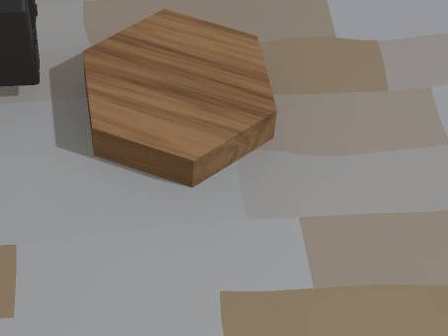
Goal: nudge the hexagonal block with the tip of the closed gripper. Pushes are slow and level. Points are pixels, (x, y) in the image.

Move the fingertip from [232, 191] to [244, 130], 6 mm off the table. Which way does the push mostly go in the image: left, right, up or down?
up

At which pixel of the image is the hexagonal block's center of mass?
[177, 94]

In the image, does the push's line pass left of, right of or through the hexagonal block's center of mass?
Right of it

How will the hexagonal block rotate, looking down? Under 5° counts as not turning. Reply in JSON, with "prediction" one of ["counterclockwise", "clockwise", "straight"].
{"prediction": "counterclockwise"}
